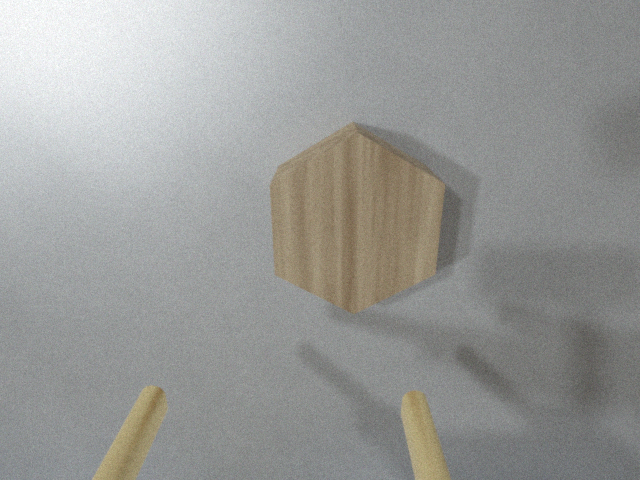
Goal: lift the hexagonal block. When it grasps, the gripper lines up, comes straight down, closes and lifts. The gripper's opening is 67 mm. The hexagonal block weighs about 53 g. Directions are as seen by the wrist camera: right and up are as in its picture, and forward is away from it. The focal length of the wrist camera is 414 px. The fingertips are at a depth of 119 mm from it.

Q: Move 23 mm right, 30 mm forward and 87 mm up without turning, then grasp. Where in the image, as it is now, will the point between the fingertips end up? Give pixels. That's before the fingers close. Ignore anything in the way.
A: [355, 126]

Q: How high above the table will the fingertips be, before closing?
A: 12 mm

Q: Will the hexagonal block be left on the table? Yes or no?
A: Yes

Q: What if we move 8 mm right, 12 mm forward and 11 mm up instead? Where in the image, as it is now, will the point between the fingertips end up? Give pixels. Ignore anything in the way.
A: [311, 353]

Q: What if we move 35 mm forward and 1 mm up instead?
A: [292, 361]
